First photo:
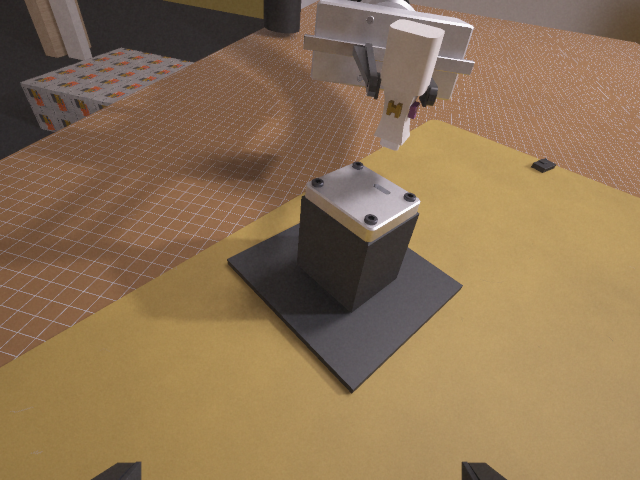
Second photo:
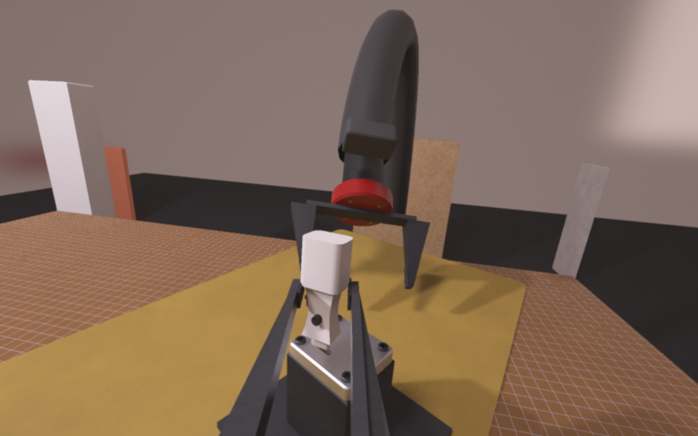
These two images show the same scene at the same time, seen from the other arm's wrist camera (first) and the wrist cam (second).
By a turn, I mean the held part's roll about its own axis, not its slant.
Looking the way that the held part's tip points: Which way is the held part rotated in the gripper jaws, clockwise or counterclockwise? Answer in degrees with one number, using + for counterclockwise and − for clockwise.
-25
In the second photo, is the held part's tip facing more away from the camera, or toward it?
away
